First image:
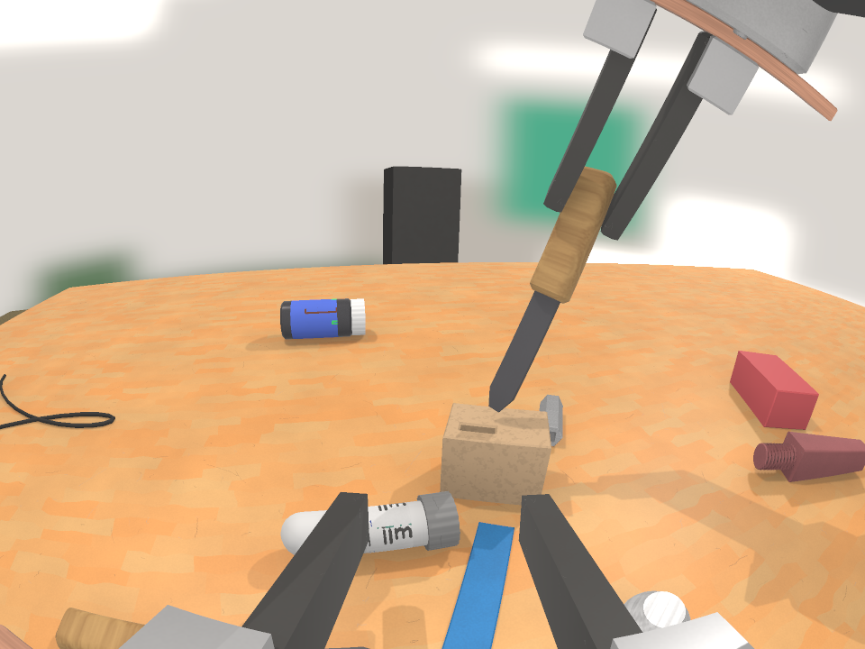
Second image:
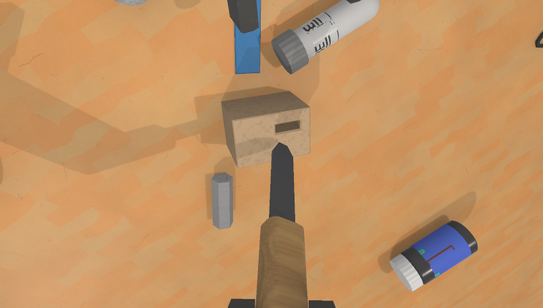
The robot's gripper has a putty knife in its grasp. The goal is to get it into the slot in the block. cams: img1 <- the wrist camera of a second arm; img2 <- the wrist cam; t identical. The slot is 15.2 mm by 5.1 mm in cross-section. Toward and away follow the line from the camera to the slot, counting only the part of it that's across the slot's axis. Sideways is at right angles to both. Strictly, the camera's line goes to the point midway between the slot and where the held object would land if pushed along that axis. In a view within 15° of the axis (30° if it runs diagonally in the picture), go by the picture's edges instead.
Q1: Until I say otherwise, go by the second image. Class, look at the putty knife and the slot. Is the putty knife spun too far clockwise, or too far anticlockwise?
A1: clockwise
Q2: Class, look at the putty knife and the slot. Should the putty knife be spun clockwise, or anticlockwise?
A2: anticlockwise
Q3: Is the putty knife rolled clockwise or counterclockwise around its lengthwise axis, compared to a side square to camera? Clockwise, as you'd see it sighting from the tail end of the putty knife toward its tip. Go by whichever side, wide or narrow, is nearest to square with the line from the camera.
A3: Clockwise
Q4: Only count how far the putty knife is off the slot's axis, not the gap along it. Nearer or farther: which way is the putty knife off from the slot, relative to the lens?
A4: Farther
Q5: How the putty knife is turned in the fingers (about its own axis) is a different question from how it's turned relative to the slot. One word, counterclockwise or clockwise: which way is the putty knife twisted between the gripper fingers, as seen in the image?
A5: clockwise
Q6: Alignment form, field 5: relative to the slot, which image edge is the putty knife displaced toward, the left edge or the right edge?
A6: Left edge
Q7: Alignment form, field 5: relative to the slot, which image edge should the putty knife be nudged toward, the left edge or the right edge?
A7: Right edge
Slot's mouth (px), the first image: [477, 427]
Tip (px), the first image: [493, 409]
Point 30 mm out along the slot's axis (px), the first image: [483, 365]
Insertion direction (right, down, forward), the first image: [-0.03, 0.95, 0.32]
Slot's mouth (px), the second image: [288, 127]
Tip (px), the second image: [282, 144]
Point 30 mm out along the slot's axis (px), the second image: [309, 149]
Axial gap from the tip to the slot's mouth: 6 mm
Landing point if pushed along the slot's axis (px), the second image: [279, 140]
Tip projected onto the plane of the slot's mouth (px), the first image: [492, 420]
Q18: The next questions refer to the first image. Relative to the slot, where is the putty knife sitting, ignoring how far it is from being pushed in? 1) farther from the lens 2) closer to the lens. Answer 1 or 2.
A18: 1
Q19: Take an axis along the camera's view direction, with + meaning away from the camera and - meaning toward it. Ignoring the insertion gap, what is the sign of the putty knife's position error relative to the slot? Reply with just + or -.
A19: +
